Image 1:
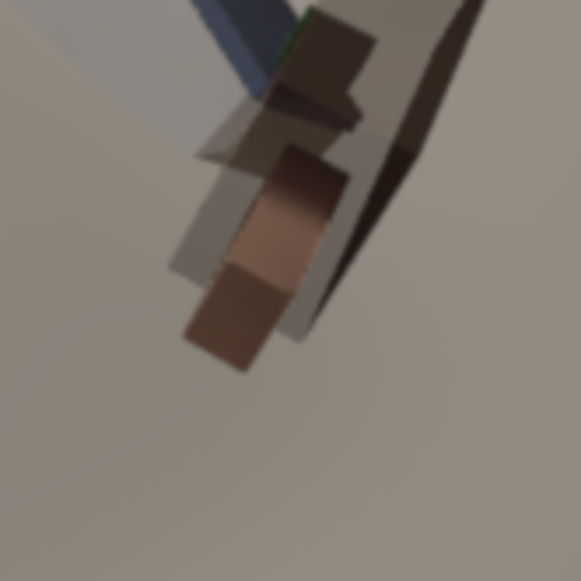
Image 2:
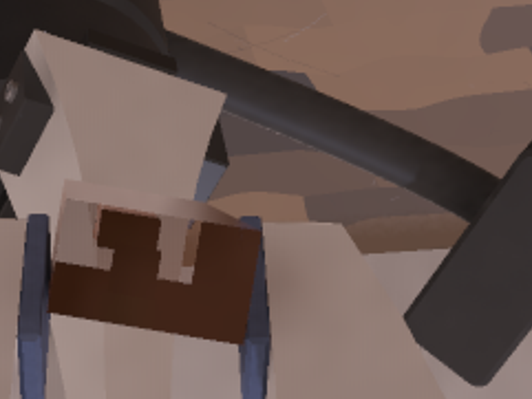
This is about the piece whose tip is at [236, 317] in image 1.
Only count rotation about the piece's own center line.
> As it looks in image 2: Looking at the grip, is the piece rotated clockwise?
yes
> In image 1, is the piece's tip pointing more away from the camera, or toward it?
toward
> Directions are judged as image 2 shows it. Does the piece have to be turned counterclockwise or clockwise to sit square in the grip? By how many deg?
9 degrees counterclockwise
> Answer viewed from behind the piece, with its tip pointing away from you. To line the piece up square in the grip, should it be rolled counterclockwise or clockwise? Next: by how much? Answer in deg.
9 degrees counterclockwise
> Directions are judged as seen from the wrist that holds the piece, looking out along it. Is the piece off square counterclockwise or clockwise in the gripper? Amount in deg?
9 degrees clockwise
